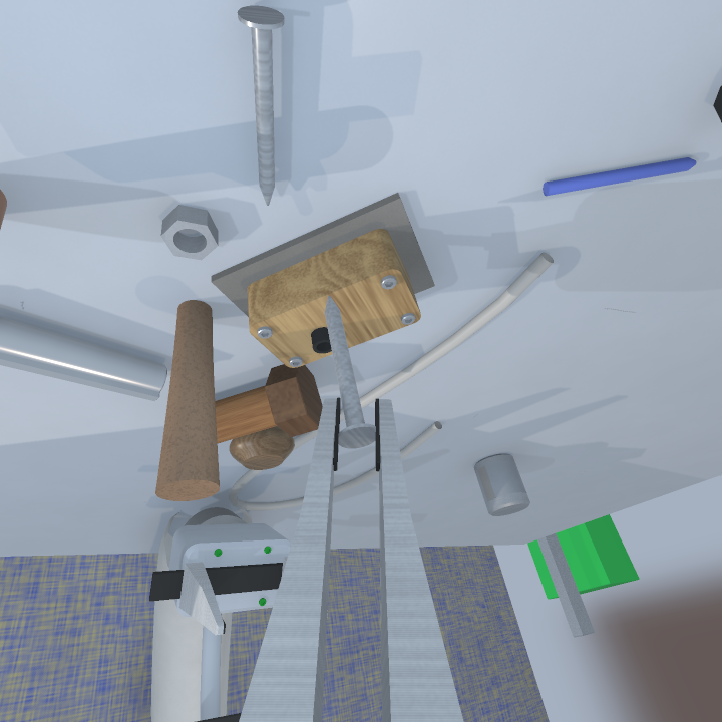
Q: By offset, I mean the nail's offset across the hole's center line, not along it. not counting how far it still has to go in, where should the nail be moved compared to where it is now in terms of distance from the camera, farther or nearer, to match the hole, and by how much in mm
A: farther, 33.8 mm
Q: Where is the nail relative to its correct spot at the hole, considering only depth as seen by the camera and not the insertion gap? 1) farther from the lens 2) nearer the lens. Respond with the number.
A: 2
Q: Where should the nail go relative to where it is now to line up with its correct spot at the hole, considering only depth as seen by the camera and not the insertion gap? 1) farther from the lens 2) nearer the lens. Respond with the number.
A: 1
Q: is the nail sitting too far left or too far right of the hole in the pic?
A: too far right
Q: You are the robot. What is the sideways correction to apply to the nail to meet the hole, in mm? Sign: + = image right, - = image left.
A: -4.8 mm
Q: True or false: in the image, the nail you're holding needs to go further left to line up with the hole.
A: True
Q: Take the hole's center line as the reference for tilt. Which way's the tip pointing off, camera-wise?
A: Away from the camera.
